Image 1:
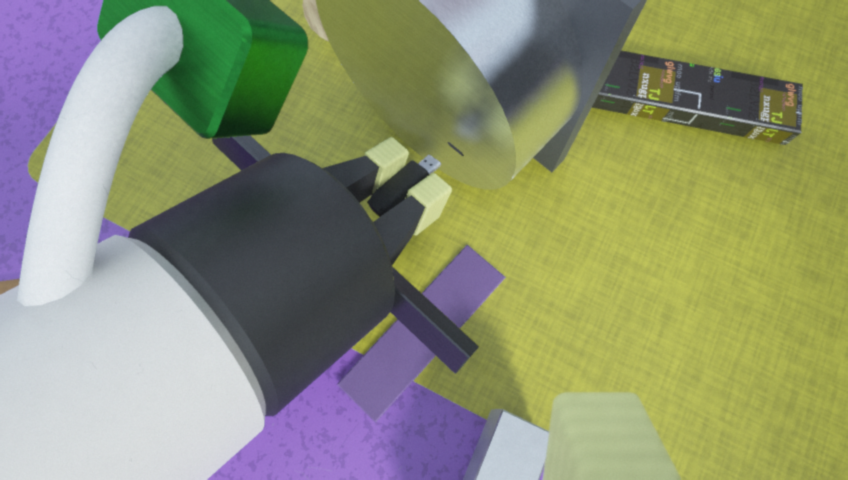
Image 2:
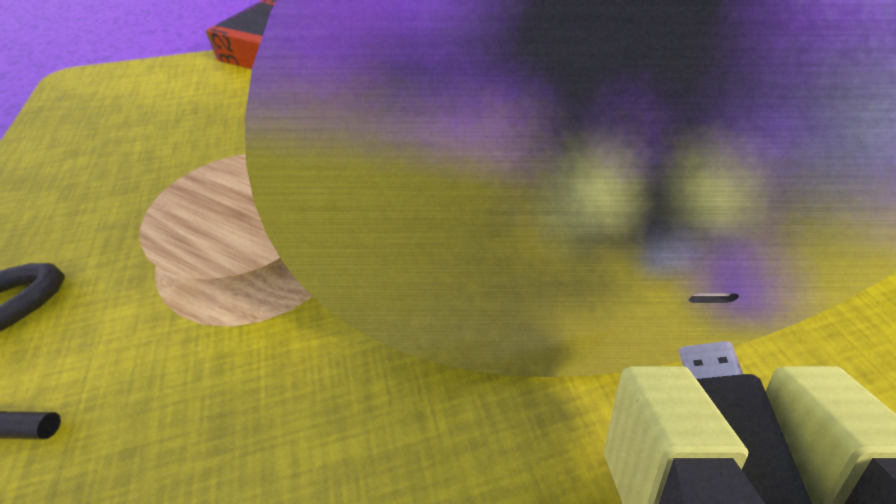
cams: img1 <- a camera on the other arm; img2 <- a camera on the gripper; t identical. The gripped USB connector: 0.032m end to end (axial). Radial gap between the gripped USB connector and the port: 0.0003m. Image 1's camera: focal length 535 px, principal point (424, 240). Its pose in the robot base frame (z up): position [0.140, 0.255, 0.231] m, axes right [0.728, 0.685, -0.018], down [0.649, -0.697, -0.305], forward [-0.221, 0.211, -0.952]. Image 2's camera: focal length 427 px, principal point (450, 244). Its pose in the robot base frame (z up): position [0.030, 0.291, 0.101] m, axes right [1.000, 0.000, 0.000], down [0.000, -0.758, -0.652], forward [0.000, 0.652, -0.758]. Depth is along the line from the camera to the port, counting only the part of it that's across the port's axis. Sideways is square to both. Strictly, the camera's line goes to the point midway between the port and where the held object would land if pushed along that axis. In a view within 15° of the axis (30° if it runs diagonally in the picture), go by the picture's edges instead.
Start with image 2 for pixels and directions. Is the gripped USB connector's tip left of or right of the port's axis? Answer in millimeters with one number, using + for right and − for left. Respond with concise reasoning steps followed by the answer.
Tip at (704, 346), port at (713, 298)
Gap along the axis ≈ 8.2 mm
Pushed straight in, it lands at (687, 306)
Its miss has a component of 27.7 px left
Scale that way ≈ 6.1 px/mm
Offset = 27.7 / 6.1 = 4.5 mm
=> -4.5
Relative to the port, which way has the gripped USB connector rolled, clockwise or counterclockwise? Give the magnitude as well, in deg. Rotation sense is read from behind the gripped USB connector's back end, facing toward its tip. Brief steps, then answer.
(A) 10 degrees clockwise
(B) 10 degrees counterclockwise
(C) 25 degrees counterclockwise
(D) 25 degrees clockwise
Across its tip, its midline runs from (678, 349) to (731, 343)
Matched to the port, that would run from (680, 345) to (728, 348)
So it's rolled about 25° counterclockwise
=> C
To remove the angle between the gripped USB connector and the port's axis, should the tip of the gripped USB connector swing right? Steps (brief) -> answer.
Tip at (704, 346)
20 mm back along its center line: (747, 474)
If it were straight, that would be at (758, 474)
The difference has a component of 10.0 px left
At about 7.95 px/mm, that's 10.0 / 7.95 = 1.3 mm
Its back end leans asin(1.3 / 20) = 4° that way, so its tip points right
=> No
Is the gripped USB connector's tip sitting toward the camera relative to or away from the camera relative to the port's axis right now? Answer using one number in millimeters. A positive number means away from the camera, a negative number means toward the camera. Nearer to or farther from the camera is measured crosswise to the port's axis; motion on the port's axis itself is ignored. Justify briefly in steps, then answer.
Image 2: tip at (704, 346), port at (713, 298)
Image 1: tip at (435, 159), port at (455, 149)
Let g be the gap along the axis, d the offset away from image 2's camera, and s the offset to the right in image 2
s ≈ -4.5 mm
In image 2 it looks 7.2 mm out along the axis: 0.88 g + 0.47 d + 0.01 s = 7.2
In image 1 it looks -2.7 mm across the axis (down is positive): 0.79 d + 0.61 s = -2.7
Solving: g = 8.2 mm, d = 0.1 mm
=> +0.1
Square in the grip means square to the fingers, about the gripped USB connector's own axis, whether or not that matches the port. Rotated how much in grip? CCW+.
+25°
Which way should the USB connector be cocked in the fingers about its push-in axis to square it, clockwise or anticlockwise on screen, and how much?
clockwise, 25°
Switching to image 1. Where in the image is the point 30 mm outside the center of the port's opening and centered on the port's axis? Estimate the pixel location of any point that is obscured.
(404, 199)
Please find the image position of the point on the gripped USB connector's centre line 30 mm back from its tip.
(379, 207)
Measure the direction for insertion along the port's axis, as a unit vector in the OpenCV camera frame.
[0.69, -0.70, 0.21]
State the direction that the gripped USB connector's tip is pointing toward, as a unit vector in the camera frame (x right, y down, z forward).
[0.73, -0.65, 0.19]
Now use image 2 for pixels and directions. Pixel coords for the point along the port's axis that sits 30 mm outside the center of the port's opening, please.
(802, 484)
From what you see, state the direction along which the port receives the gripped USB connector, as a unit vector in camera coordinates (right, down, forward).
[0.00, -0.76, 0.65]
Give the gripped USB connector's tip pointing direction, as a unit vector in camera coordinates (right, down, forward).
[0.07, -0.76, 0.64]
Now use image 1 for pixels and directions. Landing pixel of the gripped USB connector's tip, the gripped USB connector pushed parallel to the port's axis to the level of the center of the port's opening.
(448, 146)
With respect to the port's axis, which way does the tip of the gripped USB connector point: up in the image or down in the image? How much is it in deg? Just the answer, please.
Down, 4 degrees
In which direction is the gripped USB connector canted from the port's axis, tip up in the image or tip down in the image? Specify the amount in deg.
Down, 4 degrees
